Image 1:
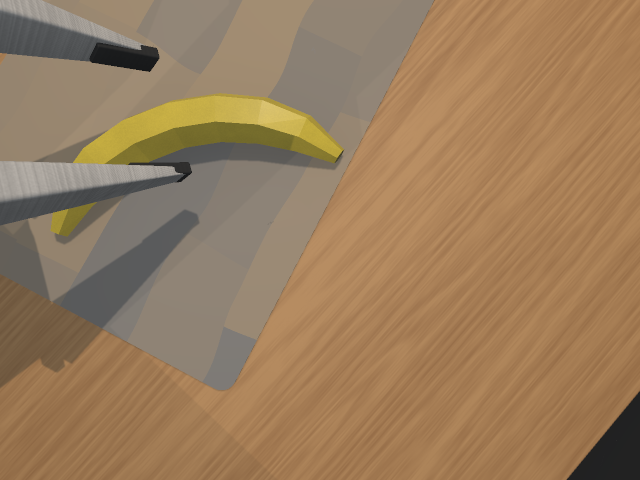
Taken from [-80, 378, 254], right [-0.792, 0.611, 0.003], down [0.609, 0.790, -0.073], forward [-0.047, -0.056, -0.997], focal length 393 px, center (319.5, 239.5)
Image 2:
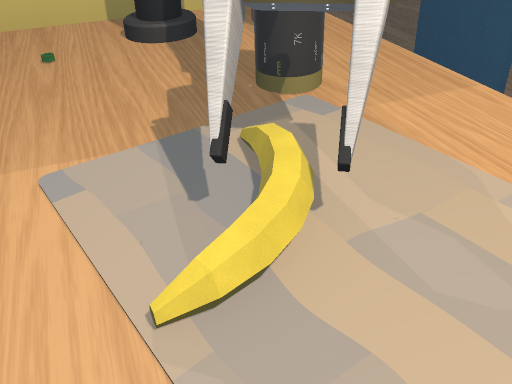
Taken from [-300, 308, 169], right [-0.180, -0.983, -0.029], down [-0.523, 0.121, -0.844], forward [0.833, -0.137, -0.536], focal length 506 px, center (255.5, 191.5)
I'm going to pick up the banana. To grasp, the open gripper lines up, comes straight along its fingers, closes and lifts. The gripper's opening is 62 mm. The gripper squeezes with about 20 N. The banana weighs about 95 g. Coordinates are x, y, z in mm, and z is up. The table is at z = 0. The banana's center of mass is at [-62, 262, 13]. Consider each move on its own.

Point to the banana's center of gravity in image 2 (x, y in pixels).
[267, 195]

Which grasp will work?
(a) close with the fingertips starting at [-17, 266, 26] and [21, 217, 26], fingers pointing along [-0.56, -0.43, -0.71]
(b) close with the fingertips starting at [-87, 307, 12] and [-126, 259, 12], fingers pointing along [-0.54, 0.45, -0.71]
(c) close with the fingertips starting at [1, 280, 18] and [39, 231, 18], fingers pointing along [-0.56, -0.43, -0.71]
(b)

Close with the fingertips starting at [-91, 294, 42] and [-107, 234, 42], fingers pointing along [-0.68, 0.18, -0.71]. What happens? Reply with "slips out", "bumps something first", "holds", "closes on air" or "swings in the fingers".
closes on air

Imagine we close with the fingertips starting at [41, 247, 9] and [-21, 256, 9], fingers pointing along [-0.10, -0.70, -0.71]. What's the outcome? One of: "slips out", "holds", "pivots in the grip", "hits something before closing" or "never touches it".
hits something before closing

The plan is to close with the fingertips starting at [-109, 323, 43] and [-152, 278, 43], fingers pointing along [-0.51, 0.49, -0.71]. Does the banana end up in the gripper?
No
